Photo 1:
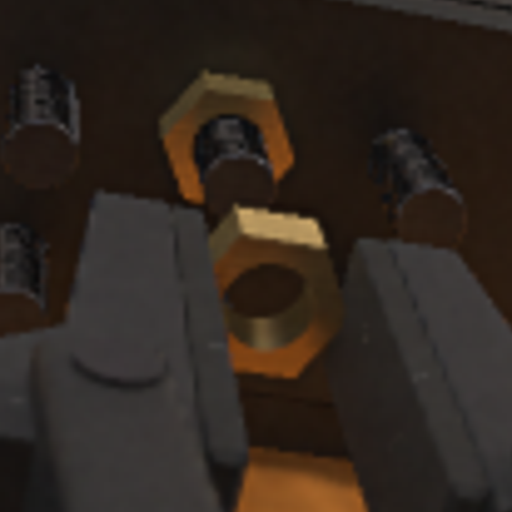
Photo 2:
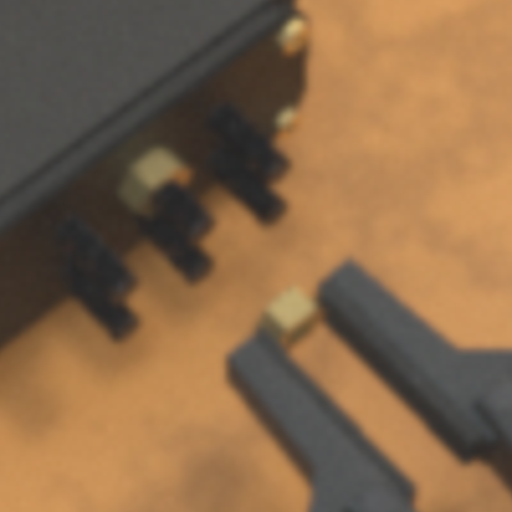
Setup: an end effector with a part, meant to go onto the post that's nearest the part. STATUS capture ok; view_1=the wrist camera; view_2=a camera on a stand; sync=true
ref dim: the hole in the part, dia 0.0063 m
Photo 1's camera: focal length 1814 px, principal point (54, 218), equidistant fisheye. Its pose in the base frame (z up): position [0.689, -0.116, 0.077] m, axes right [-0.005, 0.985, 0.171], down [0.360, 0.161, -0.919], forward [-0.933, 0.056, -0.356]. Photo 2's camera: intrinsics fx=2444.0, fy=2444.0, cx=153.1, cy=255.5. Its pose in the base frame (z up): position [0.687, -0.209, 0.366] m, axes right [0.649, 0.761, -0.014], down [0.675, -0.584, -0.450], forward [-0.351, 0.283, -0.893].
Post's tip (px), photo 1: (239, 188)
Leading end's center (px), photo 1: (260, 277)
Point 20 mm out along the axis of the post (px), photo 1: (265, 291)
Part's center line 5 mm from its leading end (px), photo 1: (268, 306)
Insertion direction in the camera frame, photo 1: [0.01, -0.36, 0.93]
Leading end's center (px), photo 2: (278, 309)
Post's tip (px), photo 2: (203, 232)
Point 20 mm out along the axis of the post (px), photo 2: (290, 321)
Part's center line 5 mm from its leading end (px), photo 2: (300, 331)
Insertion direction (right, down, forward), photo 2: [-0.65, -0.68, 0.35]
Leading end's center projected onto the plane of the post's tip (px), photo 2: (203, 232)
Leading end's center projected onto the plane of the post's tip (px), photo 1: (238, 190)
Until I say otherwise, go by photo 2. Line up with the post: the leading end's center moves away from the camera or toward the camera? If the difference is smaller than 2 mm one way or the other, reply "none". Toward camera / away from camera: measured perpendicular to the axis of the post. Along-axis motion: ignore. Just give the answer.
none
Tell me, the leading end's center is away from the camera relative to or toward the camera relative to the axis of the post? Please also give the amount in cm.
0.01 cm away
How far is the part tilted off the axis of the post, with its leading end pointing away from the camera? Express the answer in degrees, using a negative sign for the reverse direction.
0
